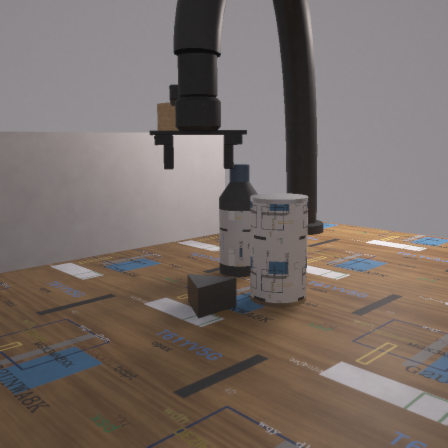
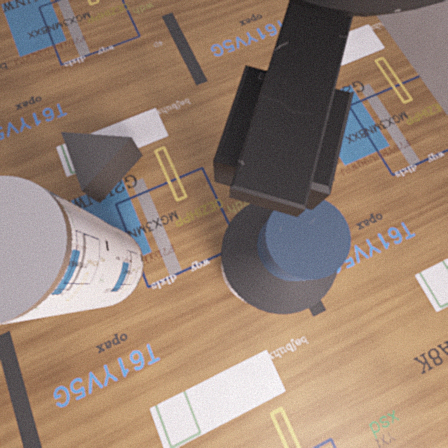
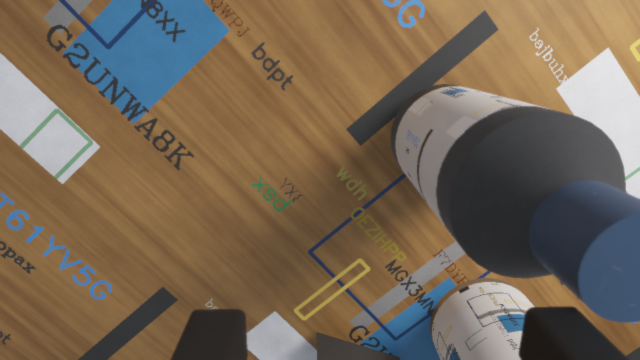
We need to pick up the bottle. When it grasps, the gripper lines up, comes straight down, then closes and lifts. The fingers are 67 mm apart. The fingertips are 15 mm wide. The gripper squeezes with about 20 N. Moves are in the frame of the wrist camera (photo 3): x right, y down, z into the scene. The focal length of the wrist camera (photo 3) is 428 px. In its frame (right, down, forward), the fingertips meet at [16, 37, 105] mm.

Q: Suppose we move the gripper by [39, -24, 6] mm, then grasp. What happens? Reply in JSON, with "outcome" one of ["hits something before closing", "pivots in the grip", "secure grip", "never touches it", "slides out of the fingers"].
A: {"outcome": "secure grip"}
